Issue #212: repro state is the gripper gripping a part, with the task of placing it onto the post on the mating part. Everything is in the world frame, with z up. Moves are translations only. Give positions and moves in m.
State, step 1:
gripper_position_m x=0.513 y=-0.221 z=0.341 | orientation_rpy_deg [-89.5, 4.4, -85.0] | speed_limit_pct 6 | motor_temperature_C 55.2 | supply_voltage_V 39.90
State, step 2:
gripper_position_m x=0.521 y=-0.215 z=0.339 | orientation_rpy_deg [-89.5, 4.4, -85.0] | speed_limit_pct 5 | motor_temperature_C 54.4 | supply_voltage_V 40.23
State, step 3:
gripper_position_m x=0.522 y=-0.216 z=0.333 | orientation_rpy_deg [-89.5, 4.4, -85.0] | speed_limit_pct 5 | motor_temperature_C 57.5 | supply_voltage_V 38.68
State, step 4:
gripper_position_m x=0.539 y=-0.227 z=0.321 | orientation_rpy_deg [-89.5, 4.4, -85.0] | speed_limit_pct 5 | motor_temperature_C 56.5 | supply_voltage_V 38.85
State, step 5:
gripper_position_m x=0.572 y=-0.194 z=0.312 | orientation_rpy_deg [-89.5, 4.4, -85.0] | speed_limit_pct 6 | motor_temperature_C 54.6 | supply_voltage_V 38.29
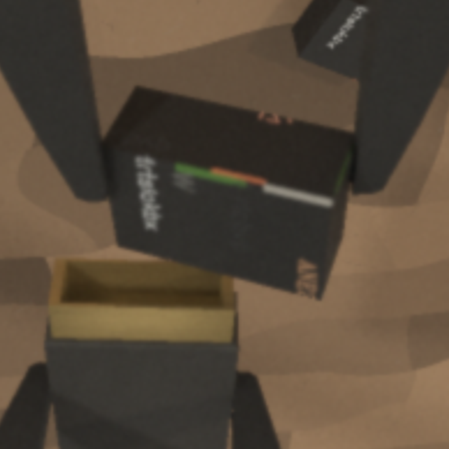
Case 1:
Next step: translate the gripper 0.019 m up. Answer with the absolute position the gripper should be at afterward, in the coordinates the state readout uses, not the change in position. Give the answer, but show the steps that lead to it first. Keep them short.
Now at x=0.572 y=-0.194 z=0.312
Move by x=0.000 y=0.000 z=0.019
x: 0.572 + 0.000 = 0.572
y: -0.194 + 0.000 = -0.194
z: 0.312 + 0.019 = 0.331
Final answer: x=0.572 y=-0.194 z=0.331
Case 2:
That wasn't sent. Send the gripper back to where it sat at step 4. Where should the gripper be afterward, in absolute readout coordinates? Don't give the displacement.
x=0.539 y=-0.227 z=0.321
